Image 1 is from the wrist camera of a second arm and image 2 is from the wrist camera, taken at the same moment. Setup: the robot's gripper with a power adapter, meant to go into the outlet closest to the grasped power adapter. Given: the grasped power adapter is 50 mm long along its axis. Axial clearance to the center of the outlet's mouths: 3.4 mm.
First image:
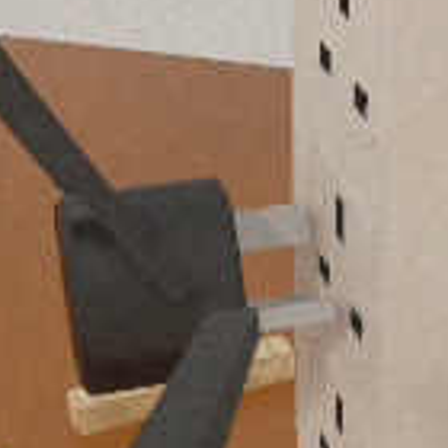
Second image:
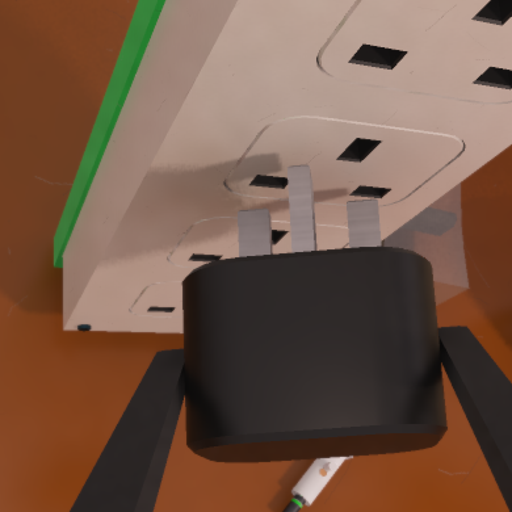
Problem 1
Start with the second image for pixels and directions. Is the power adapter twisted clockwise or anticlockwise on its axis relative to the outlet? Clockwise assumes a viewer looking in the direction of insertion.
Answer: Anticlockwise

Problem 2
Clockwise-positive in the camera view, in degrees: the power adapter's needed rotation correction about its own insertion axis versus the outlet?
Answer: 27°

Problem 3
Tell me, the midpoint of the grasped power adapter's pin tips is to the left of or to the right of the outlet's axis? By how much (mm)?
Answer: Left, 7.6 mm

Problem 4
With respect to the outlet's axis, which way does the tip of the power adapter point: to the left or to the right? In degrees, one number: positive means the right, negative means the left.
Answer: +1

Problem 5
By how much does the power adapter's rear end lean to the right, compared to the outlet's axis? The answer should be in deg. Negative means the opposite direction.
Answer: -1
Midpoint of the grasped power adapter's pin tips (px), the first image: [314, 258]
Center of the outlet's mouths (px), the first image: [340, 254]
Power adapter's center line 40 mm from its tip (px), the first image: [117, 287]
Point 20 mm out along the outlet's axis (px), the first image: [241, 268]
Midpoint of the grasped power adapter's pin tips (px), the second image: [303, 189]
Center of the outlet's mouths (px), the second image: [341, 167]
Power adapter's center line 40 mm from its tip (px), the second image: [316, 394]
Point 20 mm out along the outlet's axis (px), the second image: [350, 266]
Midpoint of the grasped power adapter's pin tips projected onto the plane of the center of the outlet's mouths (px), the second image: [302, 172]
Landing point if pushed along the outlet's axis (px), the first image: [330, 256]
